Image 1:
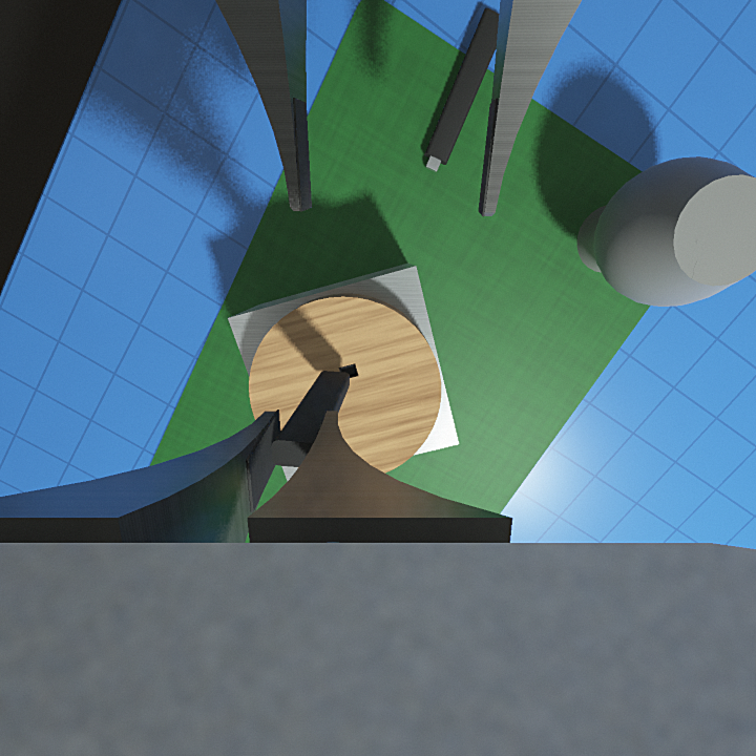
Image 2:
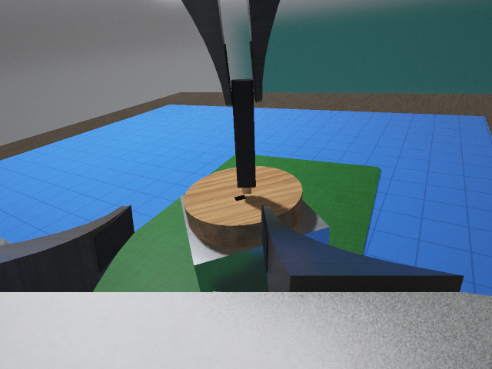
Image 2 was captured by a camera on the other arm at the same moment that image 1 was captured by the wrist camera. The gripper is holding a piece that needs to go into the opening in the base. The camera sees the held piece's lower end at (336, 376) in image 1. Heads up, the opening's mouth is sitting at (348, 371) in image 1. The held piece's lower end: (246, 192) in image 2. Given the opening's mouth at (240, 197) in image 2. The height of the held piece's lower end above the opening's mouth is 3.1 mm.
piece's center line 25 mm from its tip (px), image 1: (326, 396)
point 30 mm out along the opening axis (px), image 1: (343, 393)
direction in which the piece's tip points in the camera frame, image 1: [0.06, -0.29, 0.96]
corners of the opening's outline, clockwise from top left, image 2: (234, 197), (243, 195), (246, 198), (236, 200)
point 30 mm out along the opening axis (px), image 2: (235, 156)
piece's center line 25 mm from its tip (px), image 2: (245, 157)
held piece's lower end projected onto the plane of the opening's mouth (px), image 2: (247, 196)
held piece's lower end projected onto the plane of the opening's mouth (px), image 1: (337, 374)

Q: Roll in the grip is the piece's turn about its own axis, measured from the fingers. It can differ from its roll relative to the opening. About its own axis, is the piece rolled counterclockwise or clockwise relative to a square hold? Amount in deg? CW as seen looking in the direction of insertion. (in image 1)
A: 3.4 degrees clockwise

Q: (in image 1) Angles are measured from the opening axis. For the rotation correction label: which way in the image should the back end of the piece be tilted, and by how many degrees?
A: Right, 3.1°

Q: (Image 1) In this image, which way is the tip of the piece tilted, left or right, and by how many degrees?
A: Right, 3.1 degrees

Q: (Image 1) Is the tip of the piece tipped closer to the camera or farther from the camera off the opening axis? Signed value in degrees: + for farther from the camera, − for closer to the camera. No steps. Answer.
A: -1.8

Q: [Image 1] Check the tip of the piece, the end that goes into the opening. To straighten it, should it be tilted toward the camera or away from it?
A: Away from it

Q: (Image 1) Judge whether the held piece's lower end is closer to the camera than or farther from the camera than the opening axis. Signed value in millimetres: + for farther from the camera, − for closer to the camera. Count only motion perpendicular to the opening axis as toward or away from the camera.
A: +2.6

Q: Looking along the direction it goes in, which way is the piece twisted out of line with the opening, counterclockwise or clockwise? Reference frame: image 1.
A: It's twisted 18.6° clockwise out of line.
